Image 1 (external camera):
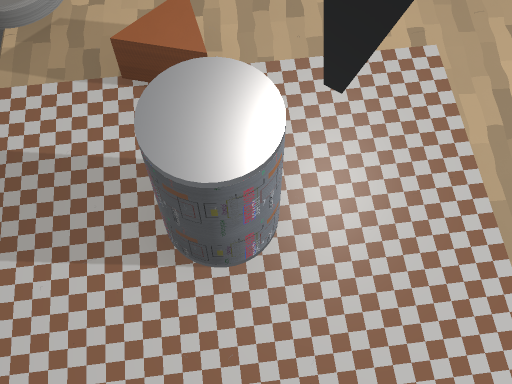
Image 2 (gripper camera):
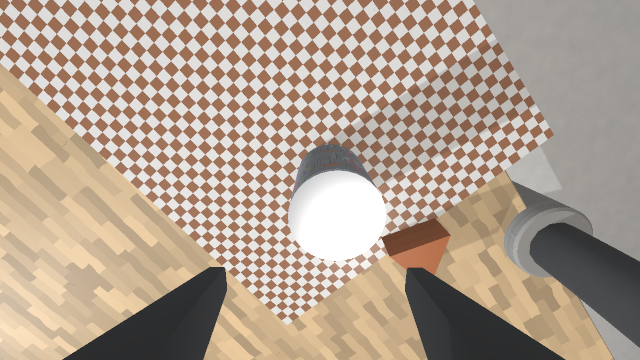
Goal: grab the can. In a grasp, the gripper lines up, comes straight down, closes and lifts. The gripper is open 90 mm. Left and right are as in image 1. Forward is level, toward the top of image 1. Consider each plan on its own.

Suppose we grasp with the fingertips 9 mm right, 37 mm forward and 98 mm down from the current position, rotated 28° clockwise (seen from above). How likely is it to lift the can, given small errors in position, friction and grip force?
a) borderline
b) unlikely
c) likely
b

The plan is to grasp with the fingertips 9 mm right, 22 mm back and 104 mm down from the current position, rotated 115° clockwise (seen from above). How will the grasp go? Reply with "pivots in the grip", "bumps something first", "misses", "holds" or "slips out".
slips out

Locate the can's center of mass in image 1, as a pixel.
(216, 171)

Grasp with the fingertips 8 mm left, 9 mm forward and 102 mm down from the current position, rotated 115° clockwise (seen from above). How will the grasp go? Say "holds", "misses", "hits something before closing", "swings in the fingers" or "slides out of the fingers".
holds

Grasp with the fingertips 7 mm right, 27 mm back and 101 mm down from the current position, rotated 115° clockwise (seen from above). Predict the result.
It slips out as the fingers close.

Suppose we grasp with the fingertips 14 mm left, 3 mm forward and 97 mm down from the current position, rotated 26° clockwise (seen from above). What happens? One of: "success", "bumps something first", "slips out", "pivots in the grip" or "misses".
success

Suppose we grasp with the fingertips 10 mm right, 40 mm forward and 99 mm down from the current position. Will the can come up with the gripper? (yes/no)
no

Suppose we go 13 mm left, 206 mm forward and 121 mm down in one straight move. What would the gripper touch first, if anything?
Nothing

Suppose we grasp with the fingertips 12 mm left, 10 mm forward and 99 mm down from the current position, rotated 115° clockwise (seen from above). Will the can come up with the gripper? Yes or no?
Yes

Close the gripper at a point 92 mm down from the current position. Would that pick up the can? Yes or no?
No

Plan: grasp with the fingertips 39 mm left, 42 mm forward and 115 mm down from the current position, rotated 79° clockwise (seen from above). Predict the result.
A finger hits the can on the way in.
